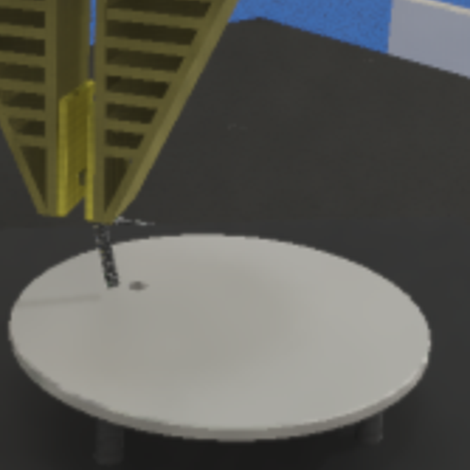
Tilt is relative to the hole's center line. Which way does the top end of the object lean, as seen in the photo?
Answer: Left
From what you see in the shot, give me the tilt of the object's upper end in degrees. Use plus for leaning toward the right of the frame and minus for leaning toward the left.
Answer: -13°
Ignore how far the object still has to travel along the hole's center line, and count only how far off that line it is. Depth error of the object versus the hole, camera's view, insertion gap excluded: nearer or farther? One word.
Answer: nearer
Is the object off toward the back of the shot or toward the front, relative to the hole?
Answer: Toward the front
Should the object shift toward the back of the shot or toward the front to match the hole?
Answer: Toward the back
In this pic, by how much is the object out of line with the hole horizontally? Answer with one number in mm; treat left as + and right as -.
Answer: +4.9 mm
